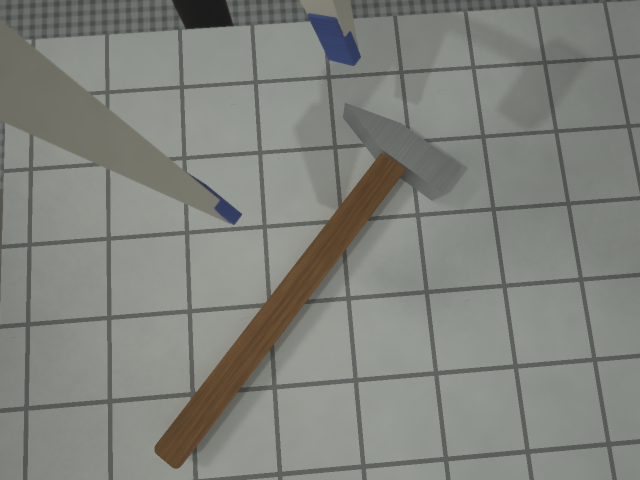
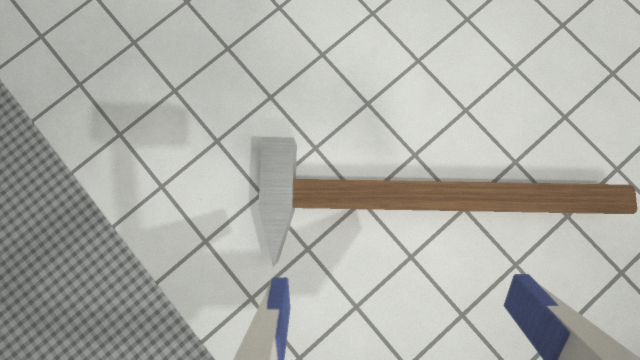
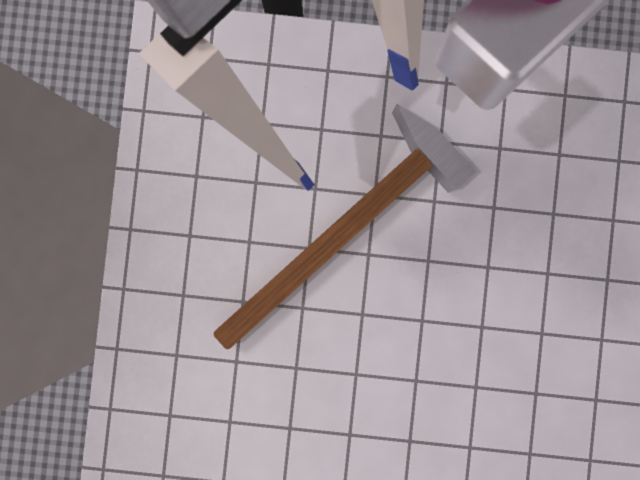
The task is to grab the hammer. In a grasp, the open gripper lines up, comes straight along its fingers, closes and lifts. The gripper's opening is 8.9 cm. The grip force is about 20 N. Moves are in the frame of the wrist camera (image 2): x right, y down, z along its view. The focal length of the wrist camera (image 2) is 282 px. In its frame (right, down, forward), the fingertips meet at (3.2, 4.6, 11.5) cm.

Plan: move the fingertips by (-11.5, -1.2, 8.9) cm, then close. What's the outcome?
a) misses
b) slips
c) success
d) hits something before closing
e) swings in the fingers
d
